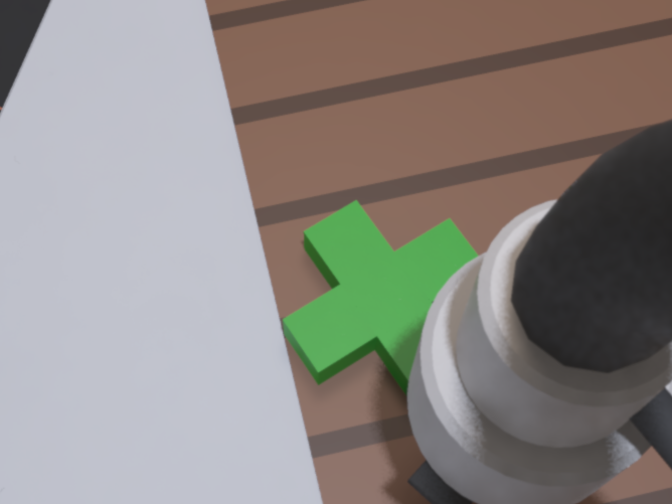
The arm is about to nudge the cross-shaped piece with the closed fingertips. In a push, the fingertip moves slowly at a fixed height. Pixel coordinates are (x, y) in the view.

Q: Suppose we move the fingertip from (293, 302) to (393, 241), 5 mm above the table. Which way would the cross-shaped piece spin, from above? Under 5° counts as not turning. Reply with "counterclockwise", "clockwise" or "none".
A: clockwise
